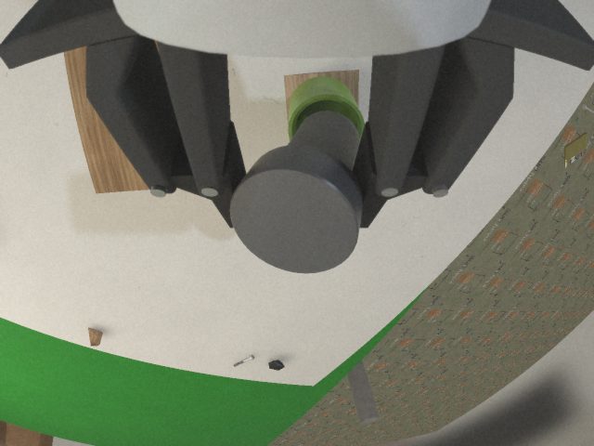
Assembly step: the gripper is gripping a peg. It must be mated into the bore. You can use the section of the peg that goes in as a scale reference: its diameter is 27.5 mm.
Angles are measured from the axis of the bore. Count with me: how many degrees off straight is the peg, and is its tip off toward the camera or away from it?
4 degrees, away from the camera.
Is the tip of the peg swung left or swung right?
It's swung right.
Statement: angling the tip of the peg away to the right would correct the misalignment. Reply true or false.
false
